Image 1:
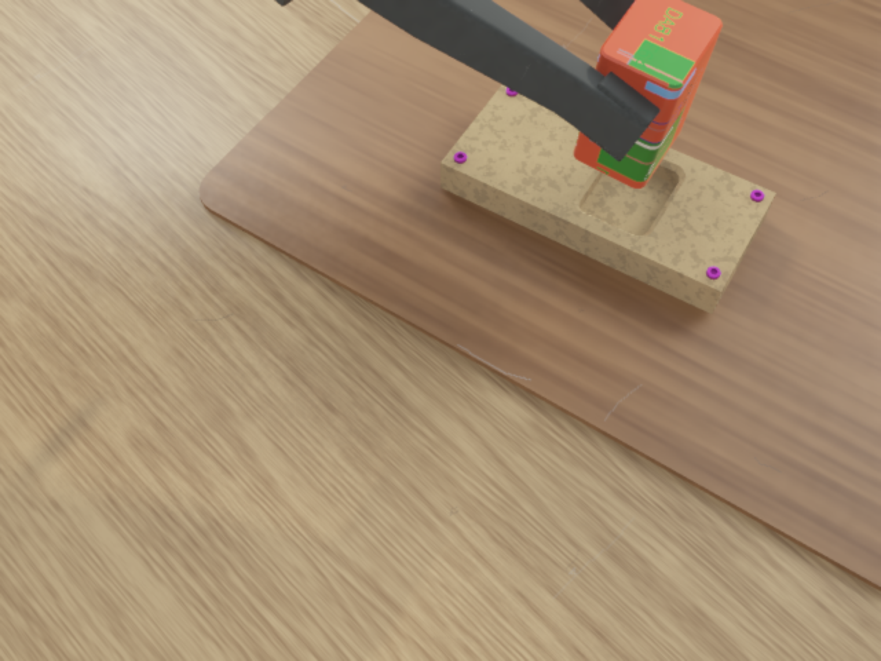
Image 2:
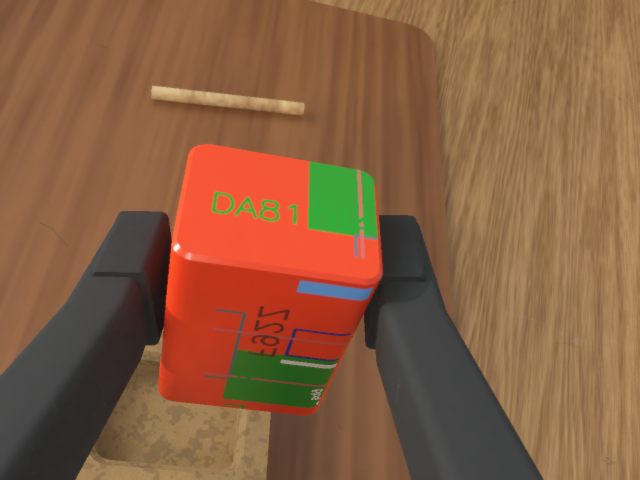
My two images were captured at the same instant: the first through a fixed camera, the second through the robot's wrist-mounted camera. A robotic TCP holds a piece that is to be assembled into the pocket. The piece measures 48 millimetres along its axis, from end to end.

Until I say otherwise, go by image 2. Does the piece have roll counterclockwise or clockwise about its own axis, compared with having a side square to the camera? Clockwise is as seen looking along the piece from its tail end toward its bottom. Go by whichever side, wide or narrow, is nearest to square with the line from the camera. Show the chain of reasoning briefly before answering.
Across its bottom, its midline runs from [168, 345] to [316, 363]
Square to the camera, that would run from [171, 335] to [315, 372]
So it's rolled about 9° counterclockwise
Answer: Counterclockwise

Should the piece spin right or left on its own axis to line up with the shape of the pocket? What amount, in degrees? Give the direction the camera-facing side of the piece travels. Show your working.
Across its bottom, its midline runs from [168, 345] to [316, 363]
Matched to the pocket, that would run from [168, 345] to [316, 363]
So it's rolled about 0°
Answer: 0°

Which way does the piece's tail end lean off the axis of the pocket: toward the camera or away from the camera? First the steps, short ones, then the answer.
If it were straight, the piece would be seen about 28° from end-on
It's seen about 32° from end-on
Its tail end leans 32 - 28 = 4° away from the camera, so its bottom points toward the camera
Answer: Away
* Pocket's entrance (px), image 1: [630, 188]
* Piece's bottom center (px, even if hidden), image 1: [627, 142]
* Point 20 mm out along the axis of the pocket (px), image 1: [639, 152]
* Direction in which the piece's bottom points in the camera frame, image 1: [-0.05, 0.48, 0.87]
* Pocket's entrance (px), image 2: [172, 409]
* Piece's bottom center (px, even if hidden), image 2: [243, 354]
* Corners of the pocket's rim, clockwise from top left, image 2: [114, 353], [244, 368], [234, 469], [91, 455]
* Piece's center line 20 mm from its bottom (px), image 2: [257, 302]
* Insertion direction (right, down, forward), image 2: [-0.22, 0.59, 0.78]
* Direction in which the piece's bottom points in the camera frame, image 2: [-0.22, 0.64, 0.73]
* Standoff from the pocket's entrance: 37.6 mm
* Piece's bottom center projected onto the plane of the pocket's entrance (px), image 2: [224, 419]
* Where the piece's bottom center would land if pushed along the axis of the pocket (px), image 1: [611, 211]
